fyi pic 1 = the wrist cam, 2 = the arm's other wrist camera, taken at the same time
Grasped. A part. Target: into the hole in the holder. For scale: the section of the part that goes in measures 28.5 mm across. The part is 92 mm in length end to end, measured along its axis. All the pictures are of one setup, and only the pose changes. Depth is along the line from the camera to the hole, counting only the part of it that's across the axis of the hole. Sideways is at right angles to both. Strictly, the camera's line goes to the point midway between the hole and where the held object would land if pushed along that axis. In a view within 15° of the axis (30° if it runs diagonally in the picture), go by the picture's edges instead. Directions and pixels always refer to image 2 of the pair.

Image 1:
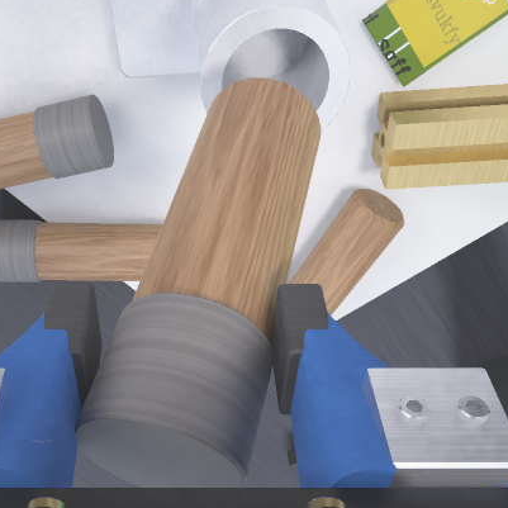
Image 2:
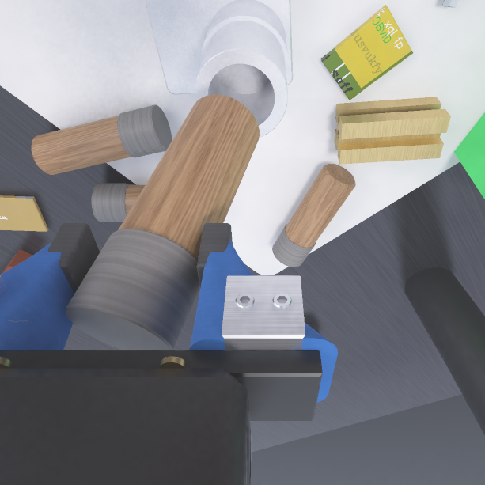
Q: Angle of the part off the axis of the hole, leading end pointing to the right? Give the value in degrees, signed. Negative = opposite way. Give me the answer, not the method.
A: 13
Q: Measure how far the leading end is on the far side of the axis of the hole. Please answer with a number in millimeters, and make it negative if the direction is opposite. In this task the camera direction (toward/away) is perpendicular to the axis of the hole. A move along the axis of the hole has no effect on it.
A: 1.2
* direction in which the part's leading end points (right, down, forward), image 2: [0.26, -0.80, 0.54]

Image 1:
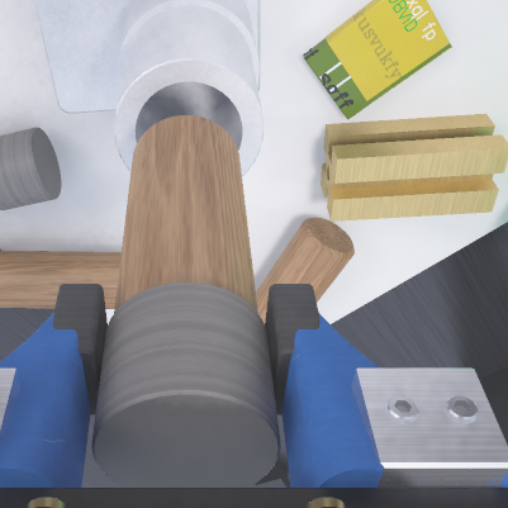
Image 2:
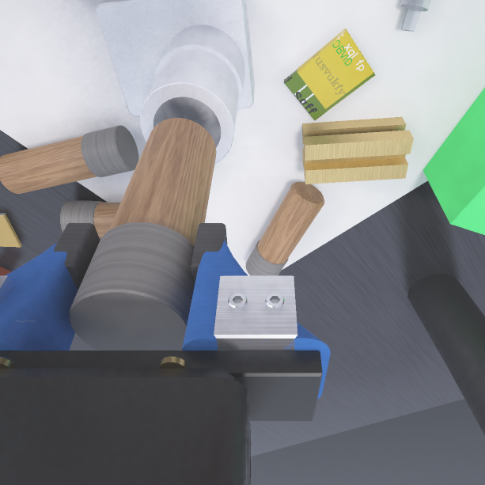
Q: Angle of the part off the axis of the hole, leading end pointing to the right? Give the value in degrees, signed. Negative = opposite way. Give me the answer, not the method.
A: 0
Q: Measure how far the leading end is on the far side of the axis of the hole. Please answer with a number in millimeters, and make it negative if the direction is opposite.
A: 2.8
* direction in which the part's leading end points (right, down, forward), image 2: [0.00, -0.70, 0.72]

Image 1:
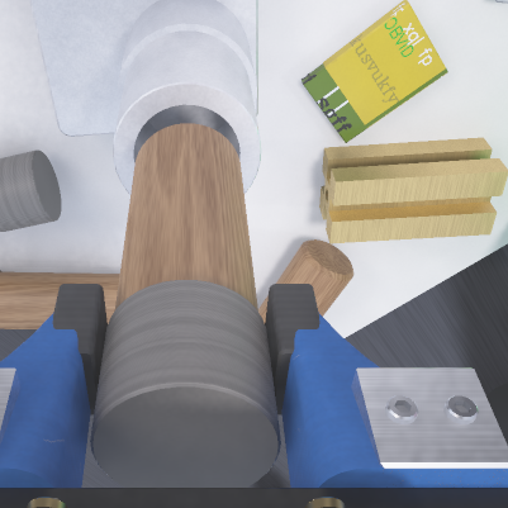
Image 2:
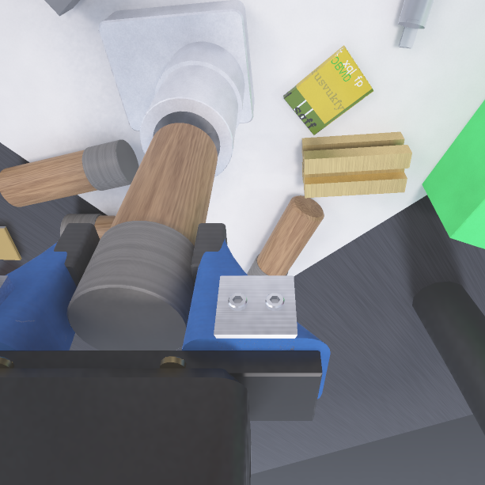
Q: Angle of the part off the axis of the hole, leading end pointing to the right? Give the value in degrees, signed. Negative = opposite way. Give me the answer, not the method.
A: 0
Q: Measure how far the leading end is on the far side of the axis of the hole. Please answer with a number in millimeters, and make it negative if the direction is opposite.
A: 0.3
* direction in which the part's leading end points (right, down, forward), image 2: [0.01, -0.67, 0.74]

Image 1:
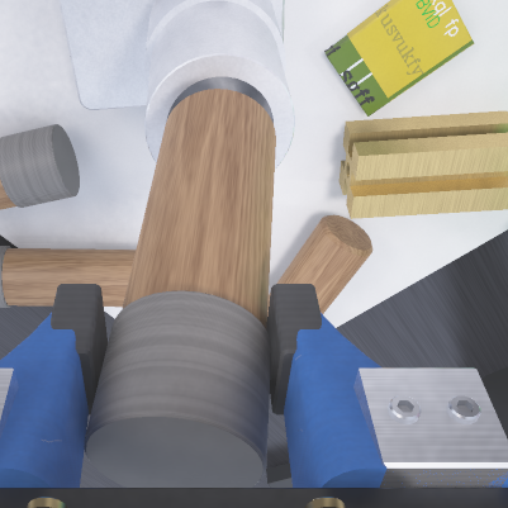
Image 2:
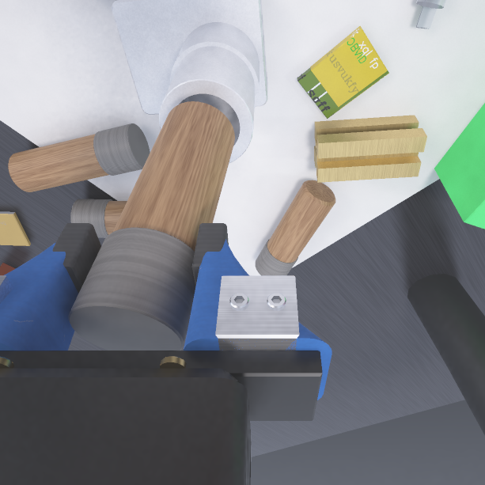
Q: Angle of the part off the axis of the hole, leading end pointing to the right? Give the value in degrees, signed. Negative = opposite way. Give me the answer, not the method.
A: 4
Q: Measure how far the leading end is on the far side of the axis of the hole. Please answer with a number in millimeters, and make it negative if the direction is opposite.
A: -3.8
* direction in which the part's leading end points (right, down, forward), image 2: [0.12, -0.78, 0.62]
